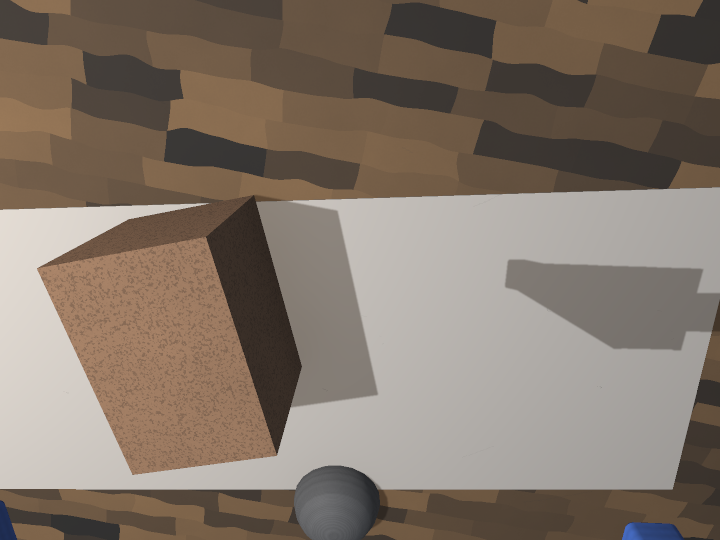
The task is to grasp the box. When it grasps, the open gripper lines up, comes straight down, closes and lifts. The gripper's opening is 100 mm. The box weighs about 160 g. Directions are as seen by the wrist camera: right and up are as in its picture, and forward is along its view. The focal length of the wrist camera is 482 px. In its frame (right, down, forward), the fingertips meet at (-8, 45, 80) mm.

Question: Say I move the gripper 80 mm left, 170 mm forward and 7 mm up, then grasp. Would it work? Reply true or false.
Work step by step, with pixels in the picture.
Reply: Open fingertips: (94, 341) and (285, 345)
Their height above the table: 42 mm
Way in: clear.
The fingers overlap it by 35 mm from their tips.
Width at the pads: 76 mm
Once gripped, the pads press on it about 10° from head-on.
Weight: about 160 g
Center of mass: (196, 327), 8 mm horizontally from the middle of where it's gripped
The pads can hold that.
Answer: true

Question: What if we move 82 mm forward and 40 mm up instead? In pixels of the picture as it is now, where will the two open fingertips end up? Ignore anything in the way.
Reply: (188, 282) and (485, 287)
